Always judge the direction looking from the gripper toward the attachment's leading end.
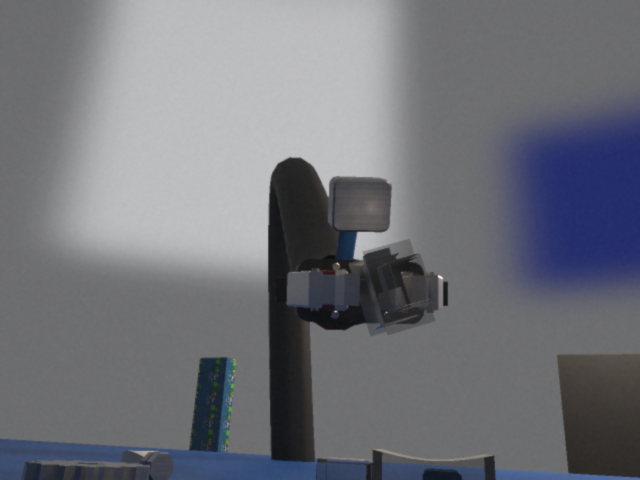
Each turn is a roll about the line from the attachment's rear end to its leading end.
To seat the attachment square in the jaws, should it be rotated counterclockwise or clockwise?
counterclockwise
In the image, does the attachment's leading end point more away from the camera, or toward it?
toward
